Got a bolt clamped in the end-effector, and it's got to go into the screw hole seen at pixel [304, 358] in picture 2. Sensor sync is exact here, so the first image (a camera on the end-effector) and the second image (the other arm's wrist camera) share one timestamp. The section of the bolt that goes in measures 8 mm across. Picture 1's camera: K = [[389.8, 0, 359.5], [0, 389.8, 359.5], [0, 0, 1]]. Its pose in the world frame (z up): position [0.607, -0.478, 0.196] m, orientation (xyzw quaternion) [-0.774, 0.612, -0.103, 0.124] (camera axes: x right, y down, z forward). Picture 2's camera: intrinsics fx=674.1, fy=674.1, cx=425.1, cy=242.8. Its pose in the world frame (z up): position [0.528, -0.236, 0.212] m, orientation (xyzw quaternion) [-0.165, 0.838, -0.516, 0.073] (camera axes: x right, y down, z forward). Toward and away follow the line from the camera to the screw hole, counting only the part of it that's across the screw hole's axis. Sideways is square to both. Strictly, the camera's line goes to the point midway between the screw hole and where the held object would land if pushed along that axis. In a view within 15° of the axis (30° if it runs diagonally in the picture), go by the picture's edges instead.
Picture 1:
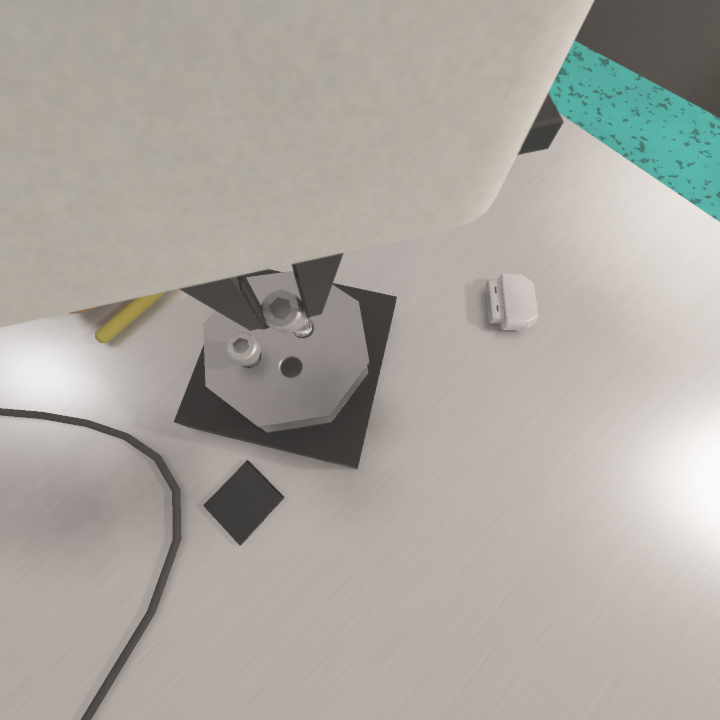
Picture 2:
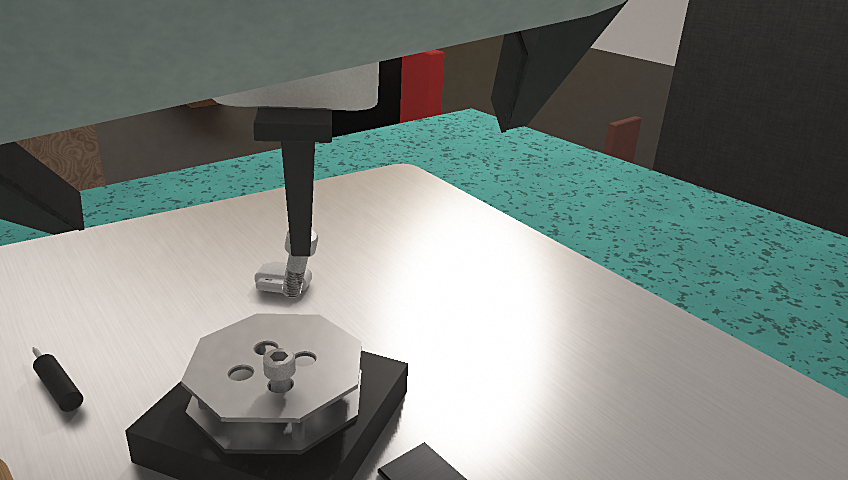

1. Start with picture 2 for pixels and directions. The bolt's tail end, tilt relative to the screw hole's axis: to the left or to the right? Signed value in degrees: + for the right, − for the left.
11

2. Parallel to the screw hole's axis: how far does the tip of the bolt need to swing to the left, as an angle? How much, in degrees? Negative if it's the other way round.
-11

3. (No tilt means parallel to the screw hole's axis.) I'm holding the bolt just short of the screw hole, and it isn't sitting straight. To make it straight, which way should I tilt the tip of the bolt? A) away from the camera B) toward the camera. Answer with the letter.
B

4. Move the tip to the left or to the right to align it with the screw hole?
right

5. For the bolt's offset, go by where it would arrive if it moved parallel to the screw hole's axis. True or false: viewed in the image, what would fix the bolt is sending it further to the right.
True

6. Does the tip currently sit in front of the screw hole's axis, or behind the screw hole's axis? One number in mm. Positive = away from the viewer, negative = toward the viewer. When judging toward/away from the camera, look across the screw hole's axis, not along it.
9.9

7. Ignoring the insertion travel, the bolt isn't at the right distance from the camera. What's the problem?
It's too far from the camera.
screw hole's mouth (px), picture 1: (290, 366)
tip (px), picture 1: (302, 326)
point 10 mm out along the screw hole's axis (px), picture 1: (286, 359)
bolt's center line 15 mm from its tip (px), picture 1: (292, 318)
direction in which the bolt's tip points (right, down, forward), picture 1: [0.07, 0.09, 0.99]
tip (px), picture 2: (291, 292)
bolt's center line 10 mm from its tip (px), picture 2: (294, 273)
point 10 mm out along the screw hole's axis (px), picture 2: (303, 339)
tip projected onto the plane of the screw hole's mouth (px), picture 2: (293, 345)
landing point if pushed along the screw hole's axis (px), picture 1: (310, 351)

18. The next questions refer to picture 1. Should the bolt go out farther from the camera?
No

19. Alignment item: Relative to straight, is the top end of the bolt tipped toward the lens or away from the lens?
The top end is tipped 10° toward the lens.

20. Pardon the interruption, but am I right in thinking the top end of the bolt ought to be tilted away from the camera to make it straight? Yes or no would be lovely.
Yes
